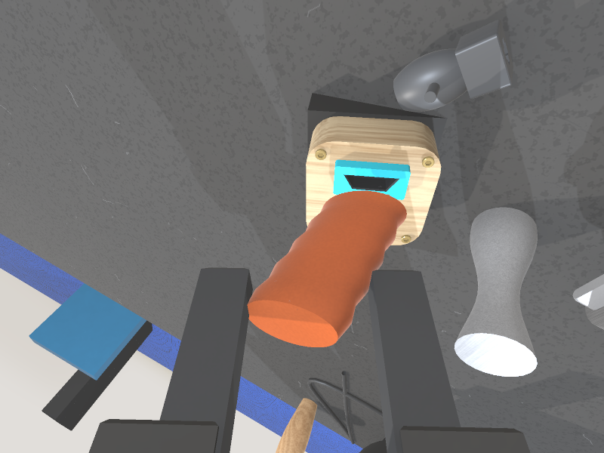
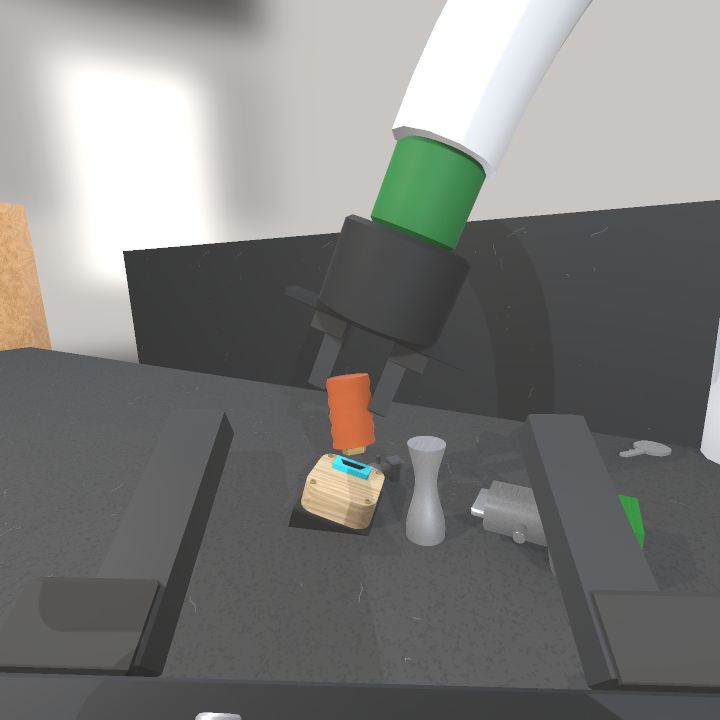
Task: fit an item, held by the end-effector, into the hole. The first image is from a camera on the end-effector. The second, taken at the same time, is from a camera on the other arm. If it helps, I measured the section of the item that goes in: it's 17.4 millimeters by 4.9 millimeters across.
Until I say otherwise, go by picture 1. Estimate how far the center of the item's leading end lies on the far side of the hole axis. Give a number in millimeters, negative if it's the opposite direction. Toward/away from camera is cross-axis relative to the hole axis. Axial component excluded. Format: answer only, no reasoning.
0.4
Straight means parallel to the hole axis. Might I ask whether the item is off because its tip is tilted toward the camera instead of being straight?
No
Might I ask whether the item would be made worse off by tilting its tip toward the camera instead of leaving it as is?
No
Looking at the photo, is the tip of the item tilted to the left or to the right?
To the right.
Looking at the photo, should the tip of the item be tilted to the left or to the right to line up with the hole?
To the left.
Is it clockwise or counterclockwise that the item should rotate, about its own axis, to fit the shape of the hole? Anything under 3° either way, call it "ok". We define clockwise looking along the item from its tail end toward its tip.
clockwise
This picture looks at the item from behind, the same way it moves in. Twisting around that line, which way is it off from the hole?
Counterclockwise.
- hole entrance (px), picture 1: (370, 183)
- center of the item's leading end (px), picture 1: (368, 202)
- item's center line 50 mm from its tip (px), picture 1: (298, 307)
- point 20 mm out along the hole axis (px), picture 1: (370, 221)
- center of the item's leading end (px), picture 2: (355, 452)
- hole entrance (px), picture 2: (352, 465)
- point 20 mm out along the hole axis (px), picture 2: (359, 440)
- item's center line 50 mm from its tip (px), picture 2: (348, 384)
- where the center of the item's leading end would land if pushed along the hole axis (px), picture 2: (352, 465)
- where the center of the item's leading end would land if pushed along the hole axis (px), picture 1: (369, 184)
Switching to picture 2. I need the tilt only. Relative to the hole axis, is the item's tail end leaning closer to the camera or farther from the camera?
farther
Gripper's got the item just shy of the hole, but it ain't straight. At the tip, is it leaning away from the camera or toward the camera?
Toward
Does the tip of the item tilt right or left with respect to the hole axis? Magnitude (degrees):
right, 21°
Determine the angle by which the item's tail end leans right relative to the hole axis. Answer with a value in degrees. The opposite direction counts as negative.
-21
